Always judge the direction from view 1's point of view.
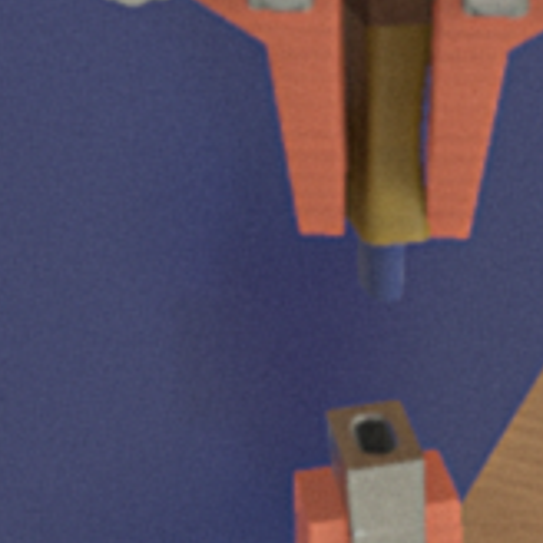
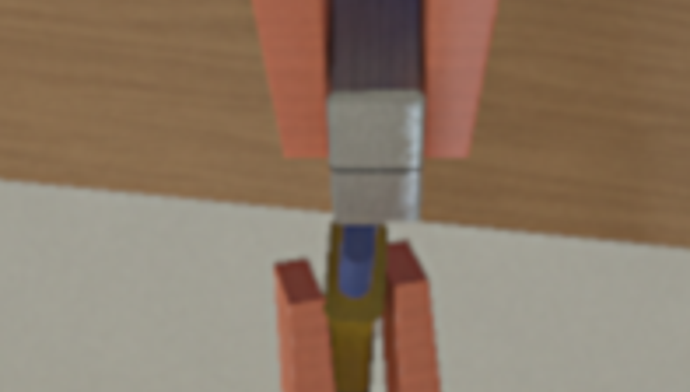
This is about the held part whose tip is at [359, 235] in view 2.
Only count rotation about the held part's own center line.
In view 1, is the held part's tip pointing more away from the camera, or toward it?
Away
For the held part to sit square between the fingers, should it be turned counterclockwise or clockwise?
Clockwise
